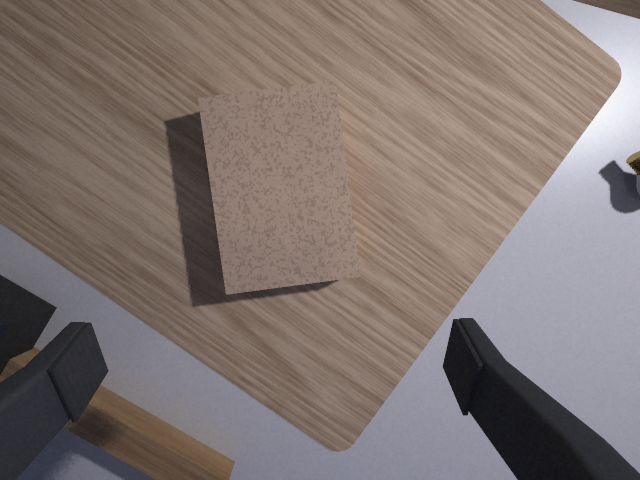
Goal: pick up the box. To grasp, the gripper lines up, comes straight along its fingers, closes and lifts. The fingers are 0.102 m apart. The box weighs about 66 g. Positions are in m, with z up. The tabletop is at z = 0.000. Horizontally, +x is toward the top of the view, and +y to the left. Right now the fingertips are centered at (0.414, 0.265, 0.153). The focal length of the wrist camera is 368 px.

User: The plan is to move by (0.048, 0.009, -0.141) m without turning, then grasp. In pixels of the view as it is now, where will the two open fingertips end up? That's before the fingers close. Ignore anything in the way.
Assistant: (204, 204) and (356, 204)

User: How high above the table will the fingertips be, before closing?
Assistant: 0.012 m

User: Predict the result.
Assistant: It's held firmly, and lifts cleanly.
